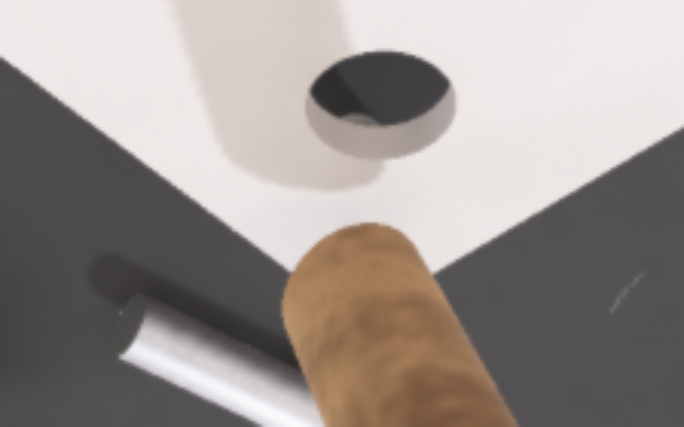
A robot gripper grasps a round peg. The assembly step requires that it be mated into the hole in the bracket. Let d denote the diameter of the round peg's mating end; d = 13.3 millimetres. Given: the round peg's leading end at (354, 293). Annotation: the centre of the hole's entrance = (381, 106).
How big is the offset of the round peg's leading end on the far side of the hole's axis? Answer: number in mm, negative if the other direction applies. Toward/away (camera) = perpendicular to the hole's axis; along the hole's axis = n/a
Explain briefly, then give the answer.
Tip at (354, 293), hole at (381, 106)
Gap along the axis ≈ 8.0 mm
Pushed straight in, it lands at (352, 214)
Its miss has a component of 106.3 px away from the camera
Scale that way ≈ 7.65 px/mm
Offset = 106.3 / 7.65 = 13.9 mm
=> +13.9
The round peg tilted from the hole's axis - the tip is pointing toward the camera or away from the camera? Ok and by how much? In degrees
17 degrees away
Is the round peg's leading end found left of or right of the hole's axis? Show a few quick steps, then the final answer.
Tip at (354, 293), hole at (381, 106)
Gap along the axis ≈ 8.0 mm
Pushed straight in, it lands at (352, 214)
Its miss has a component of 33.5 px left
Scale that way ≈ 10.87 px/mm
Offset = 33.5 / 10.87 = 3.1 mm
=> Left
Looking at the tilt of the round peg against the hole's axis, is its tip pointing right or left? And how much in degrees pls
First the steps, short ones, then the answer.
Tip at (354, 293)
10 mm back along its center line: (392, 371)
If it were straight, that would be at (358, 404)
The difference has a component of 35.4 px right
At about 12.1 px/mm, that's 35.4 / 12.1 = 2.9 mm
Its back end leans asin(2.9 / 10) = 17° that way, so its tip points left
=> 17 degrees left
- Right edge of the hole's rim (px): (456, 103)
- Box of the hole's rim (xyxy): [305, 50, 456, 159]
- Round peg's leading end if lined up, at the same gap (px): (385, 182)
